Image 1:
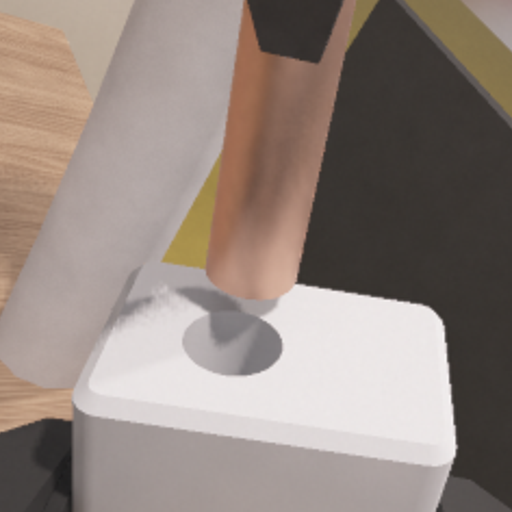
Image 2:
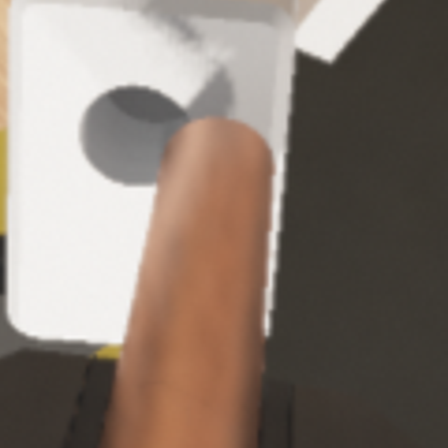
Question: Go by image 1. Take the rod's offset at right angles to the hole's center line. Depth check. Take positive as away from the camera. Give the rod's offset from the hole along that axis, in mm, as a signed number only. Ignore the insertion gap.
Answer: +8.1
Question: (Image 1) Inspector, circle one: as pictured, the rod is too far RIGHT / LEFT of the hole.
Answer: Right
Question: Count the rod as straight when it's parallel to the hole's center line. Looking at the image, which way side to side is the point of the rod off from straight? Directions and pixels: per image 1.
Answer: Left
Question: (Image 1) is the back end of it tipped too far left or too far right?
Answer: right
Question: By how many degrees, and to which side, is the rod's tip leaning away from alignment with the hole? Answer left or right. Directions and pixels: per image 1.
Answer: 2 degrees, left
